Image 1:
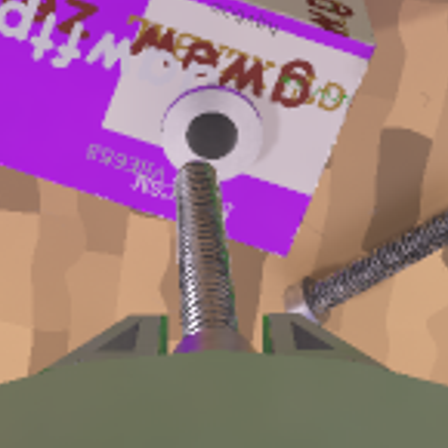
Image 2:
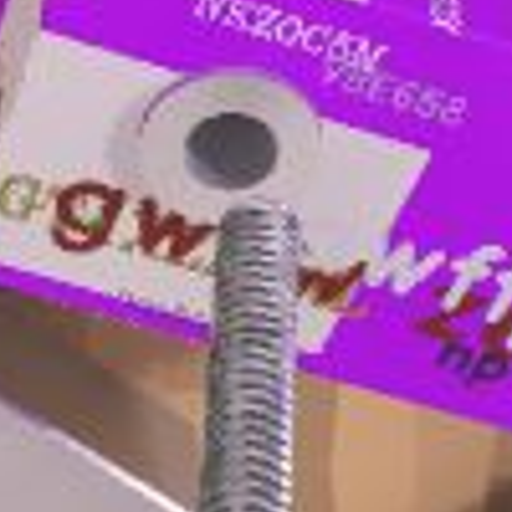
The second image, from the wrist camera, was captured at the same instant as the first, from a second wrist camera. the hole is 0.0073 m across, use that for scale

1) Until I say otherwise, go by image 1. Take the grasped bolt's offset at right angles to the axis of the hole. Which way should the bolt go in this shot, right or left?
It should go right.
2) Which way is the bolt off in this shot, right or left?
It's off to the left.
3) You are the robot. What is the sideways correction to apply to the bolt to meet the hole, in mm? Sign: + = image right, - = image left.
+1.9 mm
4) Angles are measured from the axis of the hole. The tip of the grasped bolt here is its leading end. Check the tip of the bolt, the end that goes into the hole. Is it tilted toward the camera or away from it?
Away from it
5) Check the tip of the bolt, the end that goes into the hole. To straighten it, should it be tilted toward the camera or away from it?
Toward the camera
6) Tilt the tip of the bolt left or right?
Right
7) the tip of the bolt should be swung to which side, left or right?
right
